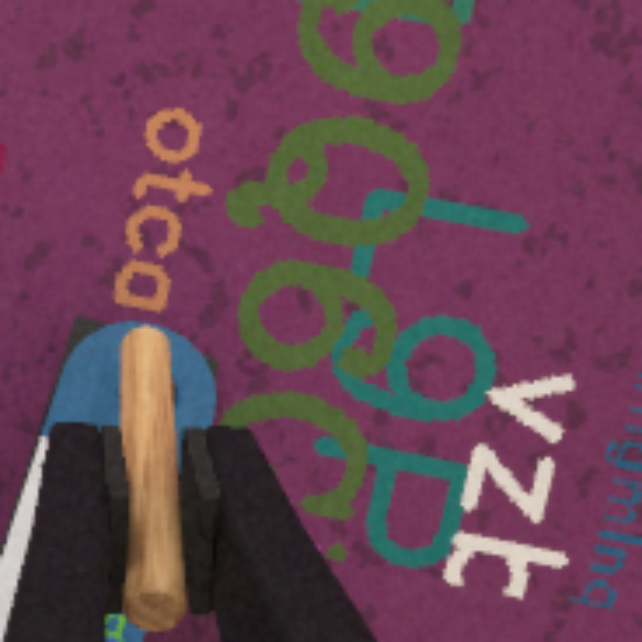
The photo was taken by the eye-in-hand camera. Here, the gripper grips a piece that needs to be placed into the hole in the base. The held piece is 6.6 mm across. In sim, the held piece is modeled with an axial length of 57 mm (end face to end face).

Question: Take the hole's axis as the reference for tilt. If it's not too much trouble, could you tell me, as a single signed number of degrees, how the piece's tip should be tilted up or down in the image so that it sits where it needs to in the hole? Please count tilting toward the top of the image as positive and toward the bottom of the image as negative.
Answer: -34°

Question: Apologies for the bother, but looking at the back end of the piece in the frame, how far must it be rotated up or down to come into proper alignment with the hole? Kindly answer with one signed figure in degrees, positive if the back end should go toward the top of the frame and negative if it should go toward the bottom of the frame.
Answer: +34°

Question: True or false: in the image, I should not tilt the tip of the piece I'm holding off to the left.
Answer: False

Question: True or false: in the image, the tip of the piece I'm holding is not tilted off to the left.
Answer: True

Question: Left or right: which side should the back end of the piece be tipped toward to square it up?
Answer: Right

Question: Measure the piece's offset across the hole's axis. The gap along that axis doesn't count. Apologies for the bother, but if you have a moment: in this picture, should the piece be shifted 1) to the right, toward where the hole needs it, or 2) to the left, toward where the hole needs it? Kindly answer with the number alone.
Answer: 1

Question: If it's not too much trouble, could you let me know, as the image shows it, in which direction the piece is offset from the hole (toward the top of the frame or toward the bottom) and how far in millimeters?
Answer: Toward the top of the frame, 6 mm

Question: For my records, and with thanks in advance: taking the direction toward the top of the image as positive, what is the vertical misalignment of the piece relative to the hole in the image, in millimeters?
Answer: +6 mm
